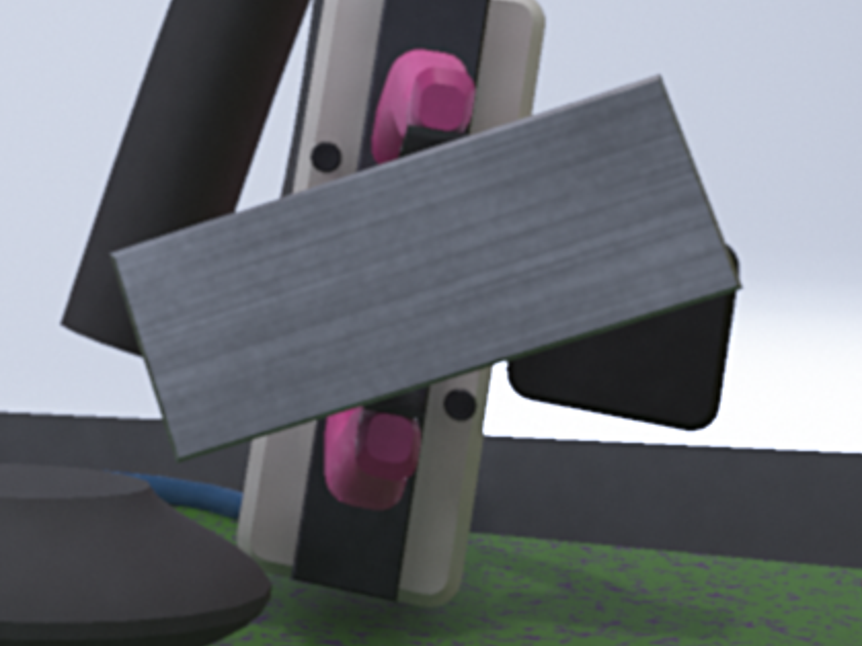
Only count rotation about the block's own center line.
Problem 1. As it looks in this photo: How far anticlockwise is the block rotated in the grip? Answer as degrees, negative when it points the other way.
28
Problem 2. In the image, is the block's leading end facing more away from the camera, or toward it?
Toward
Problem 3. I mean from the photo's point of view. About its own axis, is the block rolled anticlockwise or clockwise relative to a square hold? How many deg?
28° anticlockwise
